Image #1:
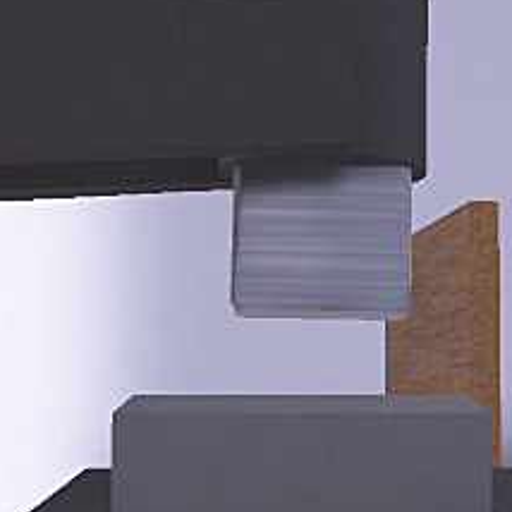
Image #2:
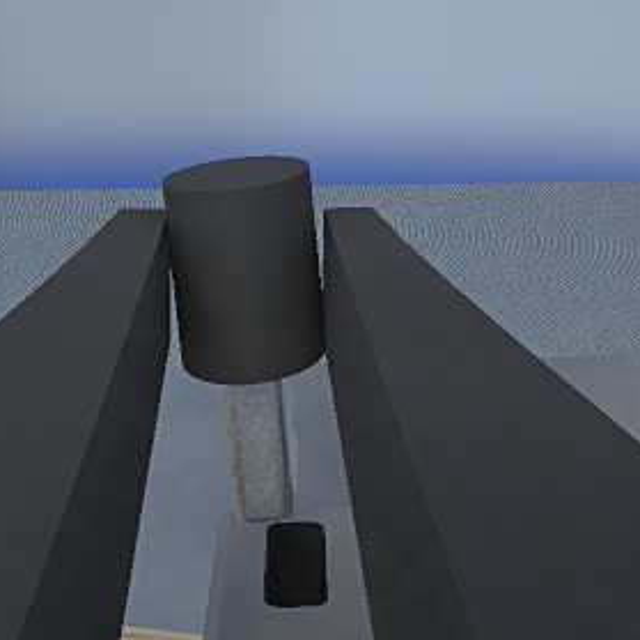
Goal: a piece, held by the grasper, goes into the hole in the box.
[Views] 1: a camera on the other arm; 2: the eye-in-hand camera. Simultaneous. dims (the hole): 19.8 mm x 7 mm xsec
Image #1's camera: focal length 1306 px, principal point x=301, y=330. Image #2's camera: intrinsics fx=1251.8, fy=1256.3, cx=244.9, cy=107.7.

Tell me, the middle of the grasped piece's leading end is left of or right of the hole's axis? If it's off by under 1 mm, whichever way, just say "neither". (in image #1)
neither
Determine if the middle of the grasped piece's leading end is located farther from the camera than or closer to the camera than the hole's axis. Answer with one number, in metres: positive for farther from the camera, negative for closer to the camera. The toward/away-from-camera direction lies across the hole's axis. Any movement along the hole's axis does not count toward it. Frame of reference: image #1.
0.0027
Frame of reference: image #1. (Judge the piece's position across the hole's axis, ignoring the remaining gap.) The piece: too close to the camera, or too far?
Too far
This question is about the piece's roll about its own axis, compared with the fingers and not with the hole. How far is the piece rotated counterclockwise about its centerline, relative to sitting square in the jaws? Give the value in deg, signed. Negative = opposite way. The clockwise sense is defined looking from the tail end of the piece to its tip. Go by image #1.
-3
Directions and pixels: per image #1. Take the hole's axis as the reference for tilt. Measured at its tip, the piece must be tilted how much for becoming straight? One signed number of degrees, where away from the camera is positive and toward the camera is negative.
+4°
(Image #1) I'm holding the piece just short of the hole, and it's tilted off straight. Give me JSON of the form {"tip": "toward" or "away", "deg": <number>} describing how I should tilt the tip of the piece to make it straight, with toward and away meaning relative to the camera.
{"tip": "away", "deg": 4}
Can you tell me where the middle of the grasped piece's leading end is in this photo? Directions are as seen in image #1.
x=319, y=314
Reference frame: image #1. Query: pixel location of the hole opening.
x=320, y=397
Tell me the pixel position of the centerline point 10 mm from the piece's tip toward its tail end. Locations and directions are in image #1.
x=321, y=223
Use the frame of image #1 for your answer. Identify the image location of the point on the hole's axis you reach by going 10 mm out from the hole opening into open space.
x=320, y=302
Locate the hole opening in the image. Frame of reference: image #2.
x=295, y=561
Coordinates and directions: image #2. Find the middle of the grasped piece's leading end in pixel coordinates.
x=268, y=486
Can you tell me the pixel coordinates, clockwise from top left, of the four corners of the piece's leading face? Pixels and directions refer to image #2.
x=246, y=457, x=296, y=453, x=294, y=519, x=237, y=524
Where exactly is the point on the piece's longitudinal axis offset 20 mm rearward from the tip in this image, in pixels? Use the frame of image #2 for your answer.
x=250, y=313
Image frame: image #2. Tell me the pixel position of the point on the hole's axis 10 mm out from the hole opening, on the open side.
x=293, y=477
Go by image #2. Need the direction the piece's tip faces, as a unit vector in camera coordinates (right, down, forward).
[0.10, 0.99, 0.10]
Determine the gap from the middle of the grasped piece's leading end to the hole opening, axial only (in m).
0.0089
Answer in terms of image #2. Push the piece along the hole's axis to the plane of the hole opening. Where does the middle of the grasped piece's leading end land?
x=271, y=562
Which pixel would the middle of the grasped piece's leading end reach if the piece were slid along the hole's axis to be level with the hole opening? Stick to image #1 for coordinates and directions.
x=319, y=398
